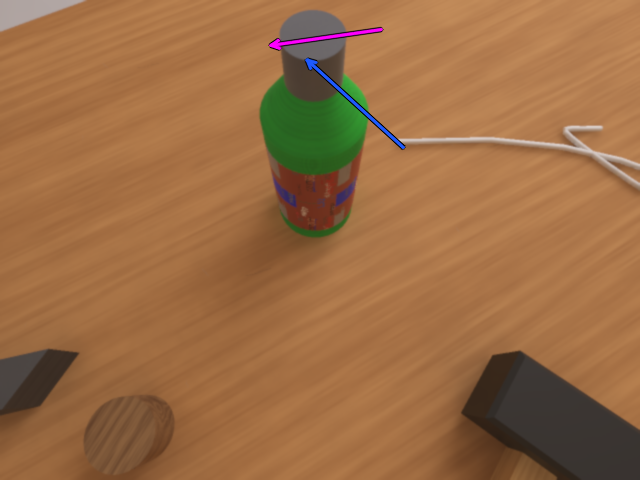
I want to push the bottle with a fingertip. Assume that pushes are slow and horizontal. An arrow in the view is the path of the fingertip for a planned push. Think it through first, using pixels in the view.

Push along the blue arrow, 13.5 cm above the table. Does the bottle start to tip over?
Center of mass: [314, 158]
Path: [403, 147] to [307, 60]
The push is 13.5 cm up, and the edge of the base is 2.9 cm past the center of mass.
Tipping takes table friction over about 0.2, and most tables have more.
Answer: Yes.
